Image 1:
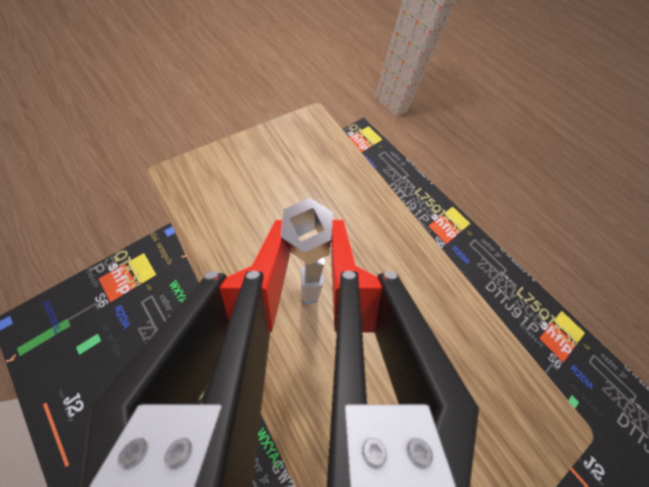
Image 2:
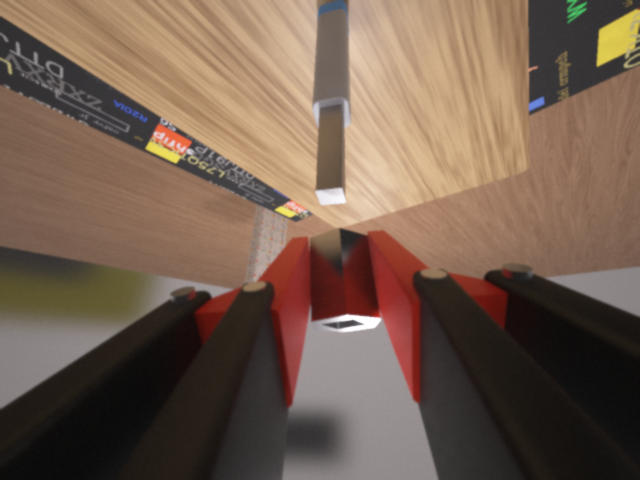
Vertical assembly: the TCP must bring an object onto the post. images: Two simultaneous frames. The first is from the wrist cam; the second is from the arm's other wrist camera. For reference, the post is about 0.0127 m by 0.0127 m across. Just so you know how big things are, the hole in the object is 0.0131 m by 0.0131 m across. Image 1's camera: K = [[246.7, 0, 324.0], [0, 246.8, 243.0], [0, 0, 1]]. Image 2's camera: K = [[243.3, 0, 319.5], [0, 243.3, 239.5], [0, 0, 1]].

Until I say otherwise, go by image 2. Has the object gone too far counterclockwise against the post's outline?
Yes
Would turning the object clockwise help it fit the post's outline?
Yes.
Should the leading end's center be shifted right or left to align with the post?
Left
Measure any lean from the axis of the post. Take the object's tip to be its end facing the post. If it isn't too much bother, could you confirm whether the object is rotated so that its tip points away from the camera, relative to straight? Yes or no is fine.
Yes
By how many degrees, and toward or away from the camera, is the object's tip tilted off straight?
7 degrees, away from the camera.
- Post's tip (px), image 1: x=314, y=256
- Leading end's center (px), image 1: x=310, y=242
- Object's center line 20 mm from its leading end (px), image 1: x=308, y=233
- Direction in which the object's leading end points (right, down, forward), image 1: [0.00, 0.26, 0.97]
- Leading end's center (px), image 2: x=338, y=244
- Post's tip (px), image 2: x=331, y=196
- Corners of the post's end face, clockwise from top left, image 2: x=315, y=190, x=342, y=187, x=345, y=202, x=321, y=205
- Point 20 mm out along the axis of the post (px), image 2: x=330, y=234
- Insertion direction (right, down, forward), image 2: [0.03, -0.92, 0.40]
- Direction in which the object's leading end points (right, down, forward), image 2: [-0.03, -0.86, 0.51]
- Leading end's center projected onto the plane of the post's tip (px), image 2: x=338, y=196
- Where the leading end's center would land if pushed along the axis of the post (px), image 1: x=309, y=255
